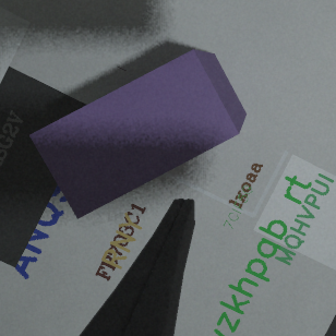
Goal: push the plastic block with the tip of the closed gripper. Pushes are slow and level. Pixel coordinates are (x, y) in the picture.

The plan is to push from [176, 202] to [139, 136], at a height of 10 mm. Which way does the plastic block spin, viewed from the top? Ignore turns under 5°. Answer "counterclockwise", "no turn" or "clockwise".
clockwise
